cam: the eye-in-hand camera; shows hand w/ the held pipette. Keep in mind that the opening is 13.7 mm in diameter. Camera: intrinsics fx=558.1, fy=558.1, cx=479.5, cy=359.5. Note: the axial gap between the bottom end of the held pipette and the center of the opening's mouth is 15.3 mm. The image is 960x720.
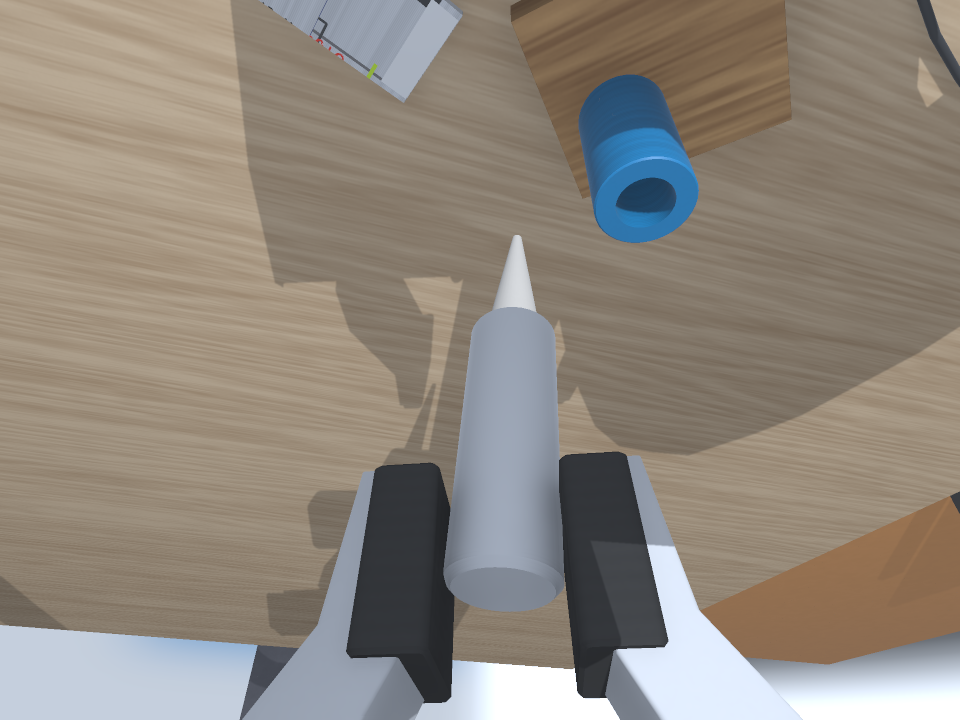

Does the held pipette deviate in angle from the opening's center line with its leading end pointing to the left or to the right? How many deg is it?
1° right
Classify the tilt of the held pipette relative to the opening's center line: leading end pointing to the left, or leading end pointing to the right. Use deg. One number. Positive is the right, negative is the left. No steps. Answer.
1
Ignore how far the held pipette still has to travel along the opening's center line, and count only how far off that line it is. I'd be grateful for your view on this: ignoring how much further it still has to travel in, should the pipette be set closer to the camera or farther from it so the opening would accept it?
farther
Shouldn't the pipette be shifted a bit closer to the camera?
No
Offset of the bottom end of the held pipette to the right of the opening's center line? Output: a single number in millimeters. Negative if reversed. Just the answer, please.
-28.5
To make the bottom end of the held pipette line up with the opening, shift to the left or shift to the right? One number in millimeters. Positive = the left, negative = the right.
-28.5
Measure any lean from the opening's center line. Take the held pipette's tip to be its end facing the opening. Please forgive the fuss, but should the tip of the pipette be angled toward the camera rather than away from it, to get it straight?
Yes
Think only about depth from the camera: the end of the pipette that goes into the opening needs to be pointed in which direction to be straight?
Toward the camera
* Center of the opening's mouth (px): (645, 203)
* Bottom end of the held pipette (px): (517, 238)
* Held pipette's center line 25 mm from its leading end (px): (513, 315)
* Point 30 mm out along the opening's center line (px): (671, 295)
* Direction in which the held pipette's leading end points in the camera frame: [0.07, -0.71, 0.70]
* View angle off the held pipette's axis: 33°
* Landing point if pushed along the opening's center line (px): (515, 195)
